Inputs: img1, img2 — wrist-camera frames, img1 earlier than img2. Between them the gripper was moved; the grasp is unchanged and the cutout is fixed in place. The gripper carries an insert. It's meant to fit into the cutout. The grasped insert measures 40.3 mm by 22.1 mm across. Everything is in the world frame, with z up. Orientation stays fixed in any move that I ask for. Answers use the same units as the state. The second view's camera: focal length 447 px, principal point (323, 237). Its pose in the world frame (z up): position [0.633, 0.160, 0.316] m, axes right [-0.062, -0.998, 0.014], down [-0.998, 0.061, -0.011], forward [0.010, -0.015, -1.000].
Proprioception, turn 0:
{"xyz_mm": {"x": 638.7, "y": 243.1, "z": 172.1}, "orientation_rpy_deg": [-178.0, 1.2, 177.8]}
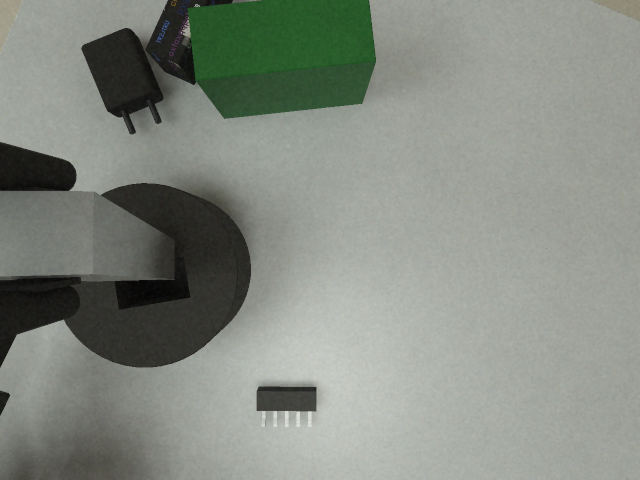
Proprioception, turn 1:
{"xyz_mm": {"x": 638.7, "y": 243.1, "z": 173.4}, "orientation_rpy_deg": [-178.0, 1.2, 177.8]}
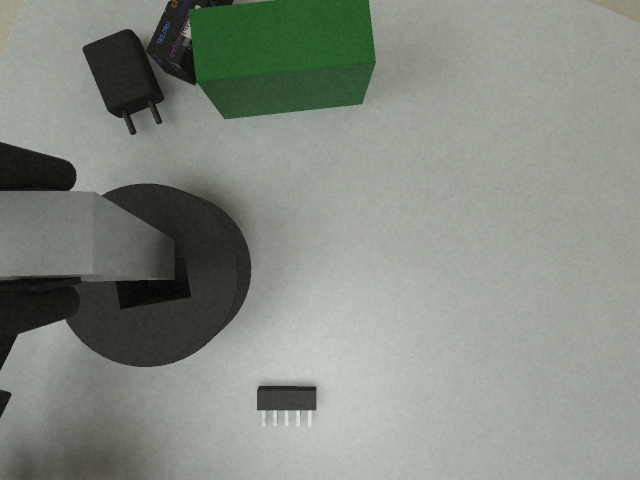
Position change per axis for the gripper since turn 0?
{"x": 0.0, "y": 0.0, "z": 1.3}
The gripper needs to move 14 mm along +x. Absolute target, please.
{"x": 652.7, "y": 243.1, "z": 173.4}
